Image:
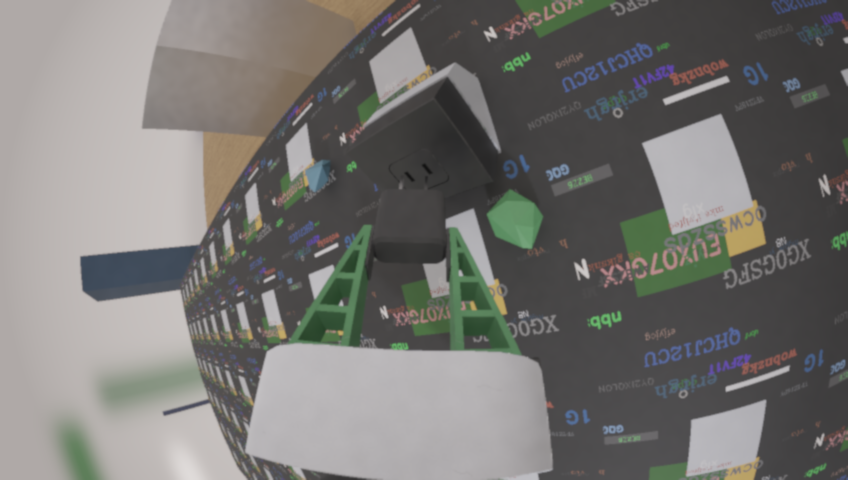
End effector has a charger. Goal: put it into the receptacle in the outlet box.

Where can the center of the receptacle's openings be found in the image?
(418, 172)

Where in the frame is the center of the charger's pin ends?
(414, 179)

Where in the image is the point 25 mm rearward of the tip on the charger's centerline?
(412, 210)

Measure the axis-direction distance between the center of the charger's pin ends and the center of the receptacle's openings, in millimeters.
6.5

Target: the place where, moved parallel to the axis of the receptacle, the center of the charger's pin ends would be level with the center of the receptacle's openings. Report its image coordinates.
(417, 172)

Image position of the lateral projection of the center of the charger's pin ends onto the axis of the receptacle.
(414, 180)

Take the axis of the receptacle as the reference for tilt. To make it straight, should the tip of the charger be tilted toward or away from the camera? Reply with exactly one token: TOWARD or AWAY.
TOWARD

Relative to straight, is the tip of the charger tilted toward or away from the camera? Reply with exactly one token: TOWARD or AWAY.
AWAY

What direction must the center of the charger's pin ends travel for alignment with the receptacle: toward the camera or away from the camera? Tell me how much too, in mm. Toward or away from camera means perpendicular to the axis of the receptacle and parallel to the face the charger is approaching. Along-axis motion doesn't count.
0.2 mm away

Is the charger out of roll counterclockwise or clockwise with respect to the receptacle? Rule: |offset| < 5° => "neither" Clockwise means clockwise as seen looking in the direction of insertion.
clockwise

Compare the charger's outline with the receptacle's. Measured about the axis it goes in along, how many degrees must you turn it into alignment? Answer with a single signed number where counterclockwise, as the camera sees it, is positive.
+37.9 degrees

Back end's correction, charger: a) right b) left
b

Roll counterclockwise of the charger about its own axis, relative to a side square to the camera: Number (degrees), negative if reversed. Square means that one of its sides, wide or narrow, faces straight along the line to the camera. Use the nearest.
3.7

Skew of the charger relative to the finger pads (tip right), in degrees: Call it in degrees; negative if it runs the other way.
0.0

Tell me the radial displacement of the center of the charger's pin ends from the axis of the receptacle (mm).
0.4
